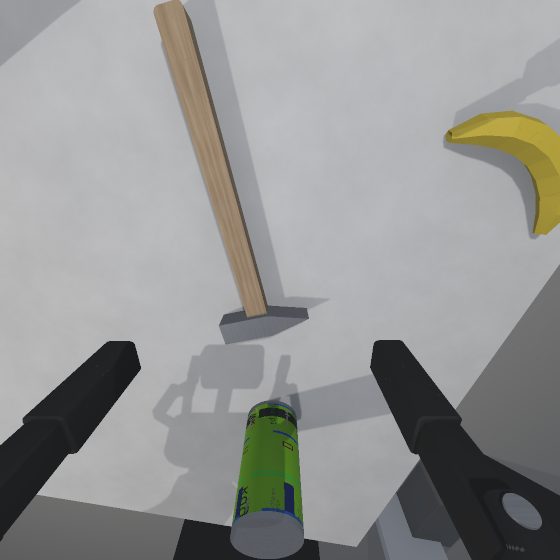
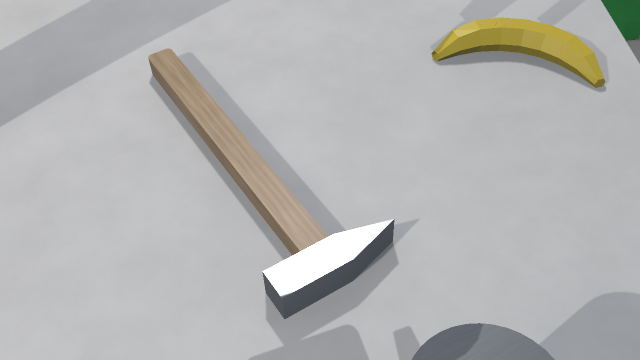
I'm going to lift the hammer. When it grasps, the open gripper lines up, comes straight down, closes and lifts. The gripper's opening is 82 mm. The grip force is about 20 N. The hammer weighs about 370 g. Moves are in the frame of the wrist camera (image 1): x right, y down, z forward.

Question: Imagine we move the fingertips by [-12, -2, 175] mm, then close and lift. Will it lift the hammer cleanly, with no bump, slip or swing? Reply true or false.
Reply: true

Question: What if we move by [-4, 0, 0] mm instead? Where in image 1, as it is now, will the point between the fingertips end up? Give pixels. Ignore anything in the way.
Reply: [244, 355]

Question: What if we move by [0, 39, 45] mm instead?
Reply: [263, 402]

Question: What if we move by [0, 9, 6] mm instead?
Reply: [257, 373]

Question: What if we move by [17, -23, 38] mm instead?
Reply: [294, 286]

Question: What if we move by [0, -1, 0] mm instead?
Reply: [253, 352]

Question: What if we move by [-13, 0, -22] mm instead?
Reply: [196, 381]

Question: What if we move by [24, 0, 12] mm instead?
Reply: [318, 346]

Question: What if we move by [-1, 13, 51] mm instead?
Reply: [262, 350]
